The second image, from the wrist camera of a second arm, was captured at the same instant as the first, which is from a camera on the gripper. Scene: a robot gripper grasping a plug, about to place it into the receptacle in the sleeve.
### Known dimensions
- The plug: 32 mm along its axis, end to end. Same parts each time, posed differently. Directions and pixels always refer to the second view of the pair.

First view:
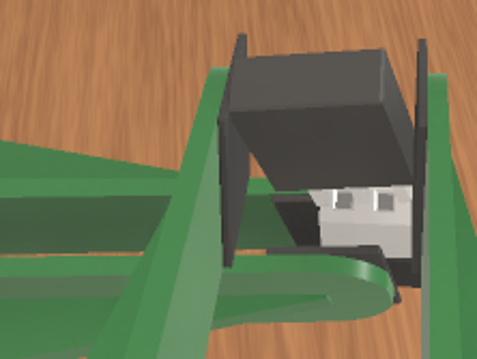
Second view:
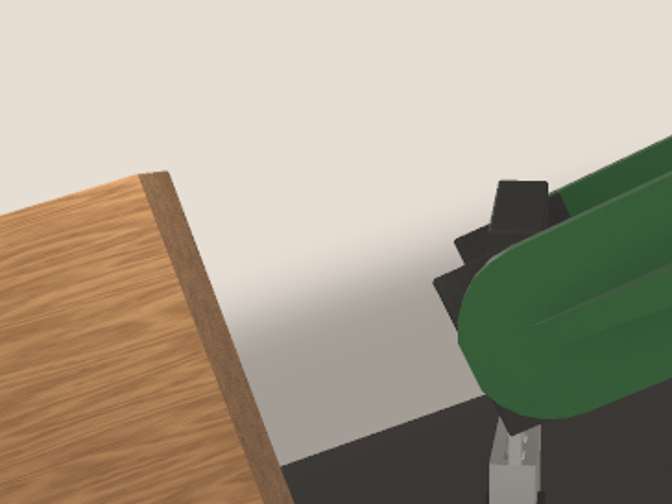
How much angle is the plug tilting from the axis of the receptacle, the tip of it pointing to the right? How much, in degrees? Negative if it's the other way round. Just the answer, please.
0
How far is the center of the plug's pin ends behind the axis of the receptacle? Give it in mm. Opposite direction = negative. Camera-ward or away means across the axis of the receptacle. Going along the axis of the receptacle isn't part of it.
-2.6
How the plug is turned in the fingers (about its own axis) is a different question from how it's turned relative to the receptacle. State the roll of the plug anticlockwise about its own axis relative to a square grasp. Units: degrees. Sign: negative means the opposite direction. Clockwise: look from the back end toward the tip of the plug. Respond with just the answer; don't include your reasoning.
0
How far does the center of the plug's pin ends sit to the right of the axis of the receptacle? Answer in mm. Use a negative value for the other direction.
+0.1
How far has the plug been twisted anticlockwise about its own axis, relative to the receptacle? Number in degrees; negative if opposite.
+1
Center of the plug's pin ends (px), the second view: (517, 437)
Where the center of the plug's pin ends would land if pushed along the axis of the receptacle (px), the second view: (517, 446)
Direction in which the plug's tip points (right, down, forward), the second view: [-0.04, 0.91, 0.41]
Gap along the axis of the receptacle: 1.2 mm

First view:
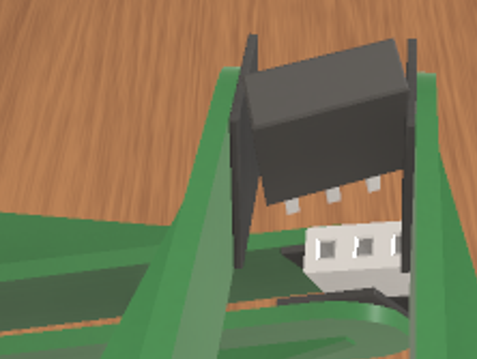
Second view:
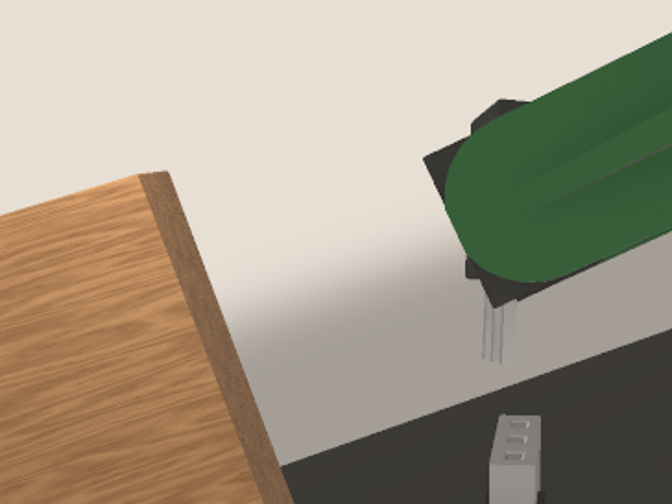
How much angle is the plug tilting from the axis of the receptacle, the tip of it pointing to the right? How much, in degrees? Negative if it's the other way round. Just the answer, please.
-1
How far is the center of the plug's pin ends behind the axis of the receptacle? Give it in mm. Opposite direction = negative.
-0.8
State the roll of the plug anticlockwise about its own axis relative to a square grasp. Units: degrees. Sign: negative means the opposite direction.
+17
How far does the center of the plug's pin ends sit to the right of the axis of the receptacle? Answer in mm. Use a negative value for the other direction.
-2.6
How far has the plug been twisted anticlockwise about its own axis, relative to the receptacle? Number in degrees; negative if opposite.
+17
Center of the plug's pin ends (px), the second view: (497, 361)
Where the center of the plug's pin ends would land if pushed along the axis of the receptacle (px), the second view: (496, 441)
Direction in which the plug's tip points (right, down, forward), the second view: [-0.04, 1.00, -0.04]
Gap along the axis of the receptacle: 10.8 mm

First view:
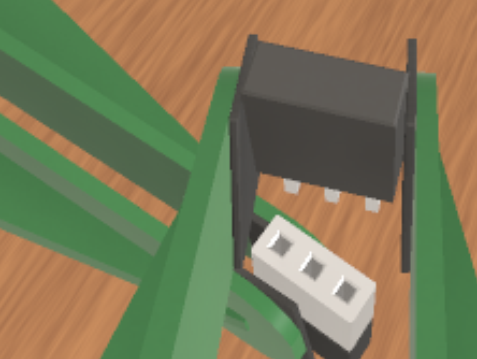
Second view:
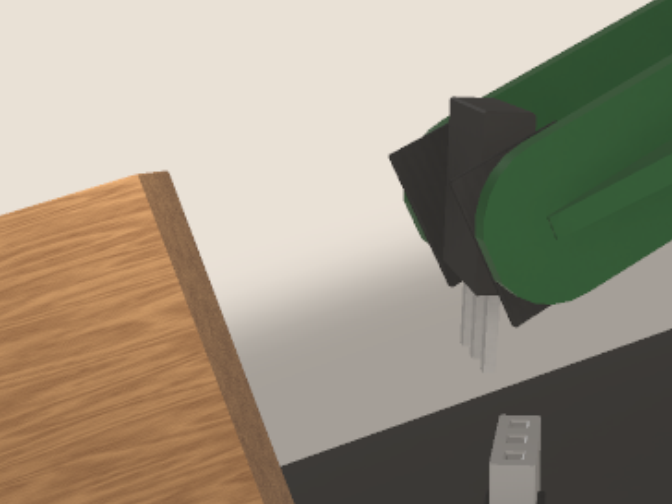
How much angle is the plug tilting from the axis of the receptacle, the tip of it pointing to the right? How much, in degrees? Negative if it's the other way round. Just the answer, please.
-3
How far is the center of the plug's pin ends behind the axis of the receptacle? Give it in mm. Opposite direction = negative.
-0.3
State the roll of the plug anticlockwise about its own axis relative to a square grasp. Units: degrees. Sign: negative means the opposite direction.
-11
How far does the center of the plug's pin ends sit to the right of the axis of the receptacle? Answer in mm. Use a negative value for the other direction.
-5.1
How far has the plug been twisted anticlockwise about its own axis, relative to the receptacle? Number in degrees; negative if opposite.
+21
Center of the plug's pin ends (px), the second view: (477, 356)
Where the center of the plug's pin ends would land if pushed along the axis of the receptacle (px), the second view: (476, 439)
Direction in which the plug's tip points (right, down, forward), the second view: [-0.08, 0.97, 0.24]
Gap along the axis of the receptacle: 11.2 mm

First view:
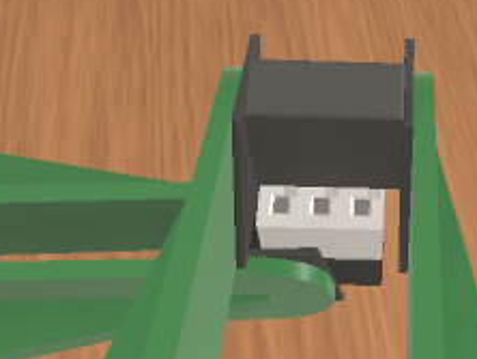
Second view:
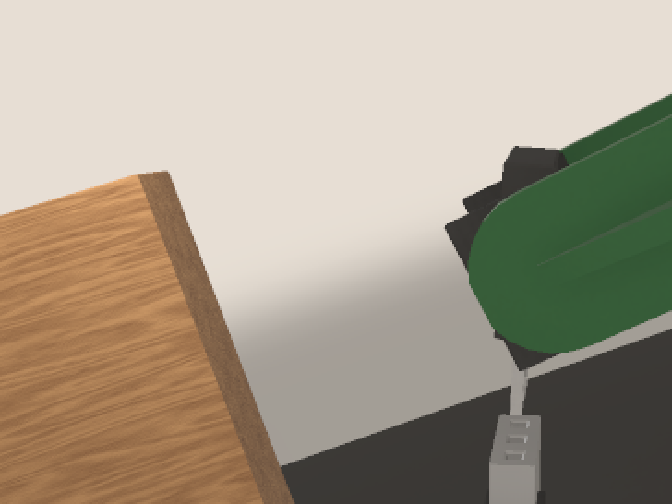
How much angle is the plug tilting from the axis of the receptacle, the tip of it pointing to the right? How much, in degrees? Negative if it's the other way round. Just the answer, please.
-2
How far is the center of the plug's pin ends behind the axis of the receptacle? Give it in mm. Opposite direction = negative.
+1.6
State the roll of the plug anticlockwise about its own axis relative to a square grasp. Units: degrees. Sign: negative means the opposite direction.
0
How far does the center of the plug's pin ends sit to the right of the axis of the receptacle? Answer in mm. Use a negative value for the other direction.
+0.2
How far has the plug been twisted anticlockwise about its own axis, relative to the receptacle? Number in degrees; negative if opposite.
0
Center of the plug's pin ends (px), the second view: (518, 398)
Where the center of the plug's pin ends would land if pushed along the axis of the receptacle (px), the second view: (518, 433)
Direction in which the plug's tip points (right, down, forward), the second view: [-0.07, 0.97, 0.23]
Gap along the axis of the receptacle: 5.0 mm

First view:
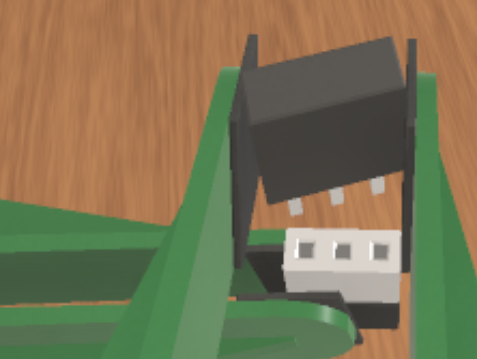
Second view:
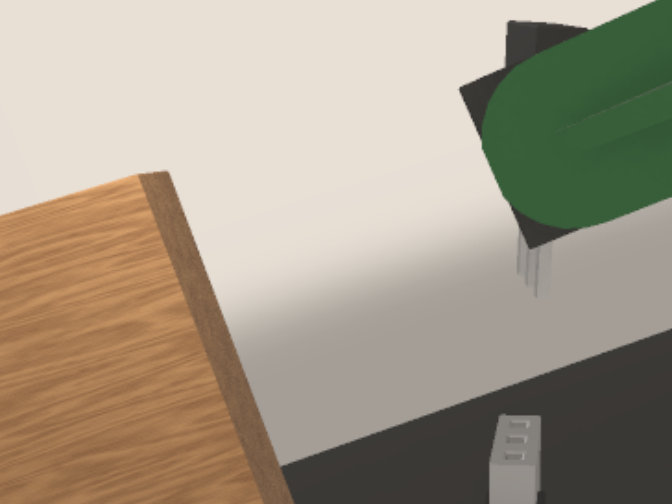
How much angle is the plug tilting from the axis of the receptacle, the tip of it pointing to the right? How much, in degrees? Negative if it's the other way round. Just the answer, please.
-2
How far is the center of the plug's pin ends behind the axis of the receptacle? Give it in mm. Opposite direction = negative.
-0.2
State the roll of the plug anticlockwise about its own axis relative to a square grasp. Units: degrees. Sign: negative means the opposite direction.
+16
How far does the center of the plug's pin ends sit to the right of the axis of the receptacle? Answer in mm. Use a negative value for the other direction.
+1.6
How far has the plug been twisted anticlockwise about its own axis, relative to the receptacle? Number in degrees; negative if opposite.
+16
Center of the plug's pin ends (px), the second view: (532, 284)
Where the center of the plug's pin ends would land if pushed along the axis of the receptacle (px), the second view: (529, 439)
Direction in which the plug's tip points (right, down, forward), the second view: [-0.07, 0.97, 0.25]
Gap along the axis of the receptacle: 20.7 mm

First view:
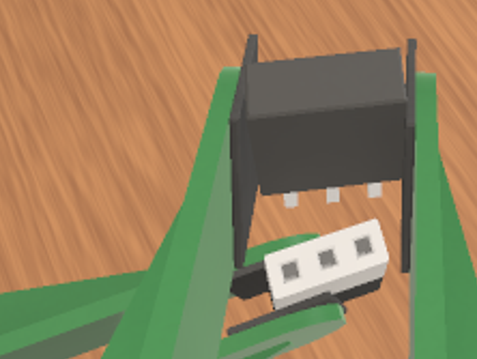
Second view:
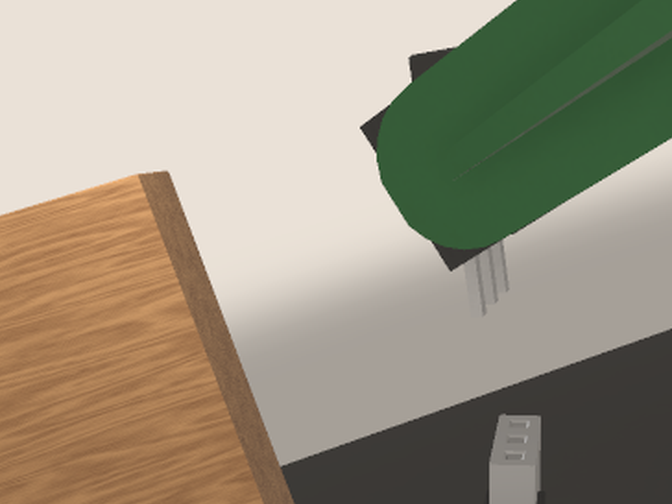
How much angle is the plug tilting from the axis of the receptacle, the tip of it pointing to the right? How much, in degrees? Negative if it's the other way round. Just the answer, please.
+8
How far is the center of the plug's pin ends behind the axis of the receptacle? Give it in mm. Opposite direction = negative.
+1.7
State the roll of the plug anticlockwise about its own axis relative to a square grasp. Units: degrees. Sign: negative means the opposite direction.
+8
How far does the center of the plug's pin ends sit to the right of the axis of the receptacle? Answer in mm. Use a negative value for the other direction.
-3.5
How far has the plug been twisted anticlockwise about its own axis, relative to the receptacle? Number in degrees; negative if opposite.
-12
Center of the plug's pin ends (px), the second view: (490, 302)
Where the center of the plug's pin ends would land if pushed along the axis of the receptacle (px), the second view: (489, 433)
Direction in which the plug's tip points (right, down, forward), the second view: [0.10, 0.96, 0.24]
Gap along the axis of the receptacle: 17.8 mm
